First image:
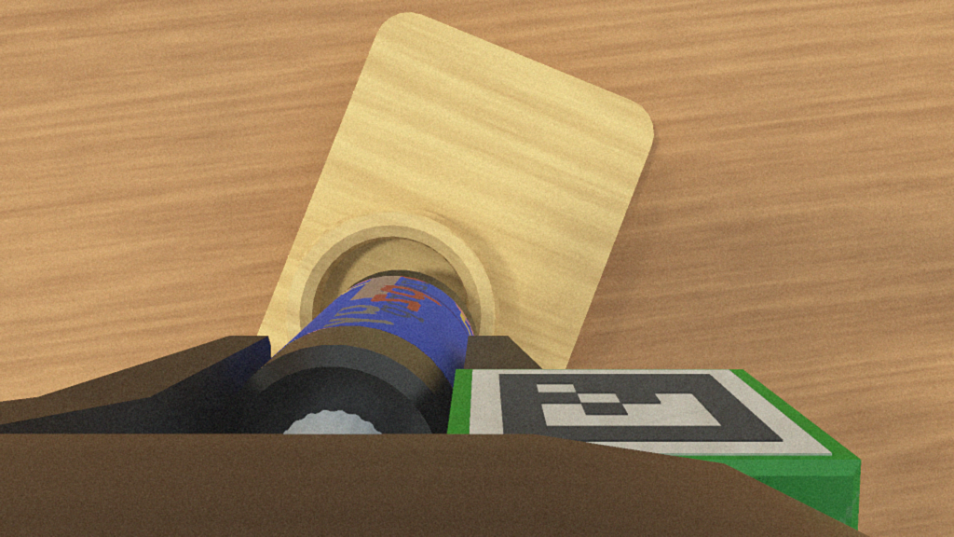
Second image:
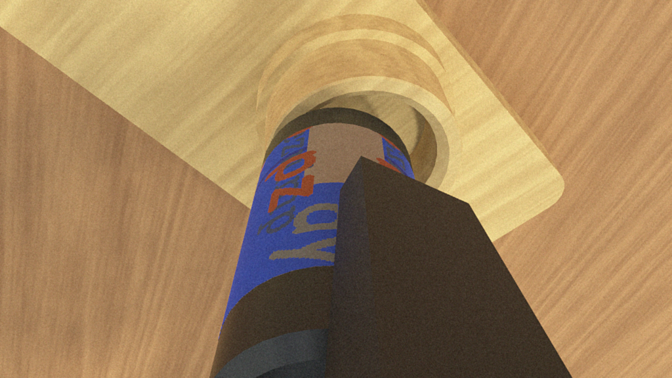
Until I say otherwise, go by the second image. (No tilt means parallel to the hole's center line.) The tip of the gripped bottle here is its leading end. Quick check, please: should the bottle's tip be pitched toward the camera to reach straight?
Yes
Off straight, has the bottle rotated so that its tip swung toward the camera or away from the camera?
Away from the camera
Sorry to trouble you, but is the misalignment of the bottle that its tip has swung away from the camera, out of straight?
Yes
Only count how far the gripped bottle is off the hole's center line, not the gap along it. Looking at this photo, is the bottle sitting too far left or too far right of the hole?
It's sitting too far left.
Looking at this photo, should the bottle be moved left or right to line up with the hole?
It should be moved right.
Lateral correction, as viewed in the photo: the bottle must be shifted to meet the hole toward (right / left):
Right
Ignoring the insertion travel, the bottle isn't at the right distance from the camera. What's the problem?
It's too close to the camera.
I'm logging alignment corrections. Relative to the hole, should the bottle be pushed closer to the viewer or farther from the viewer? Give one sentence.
It should be pushed farther from the viewer.
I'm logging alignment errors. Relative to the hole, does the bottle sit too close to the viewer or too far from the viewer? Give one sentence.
It sits too close to the viewer.
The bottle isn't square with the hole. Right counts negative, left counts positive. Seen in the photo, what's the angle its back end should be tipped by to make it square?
-4°
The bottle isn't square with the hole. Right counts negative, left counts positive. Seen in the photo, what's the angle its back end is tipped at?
4°
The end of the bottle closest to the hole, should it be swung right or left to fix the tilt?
It should be swung left.
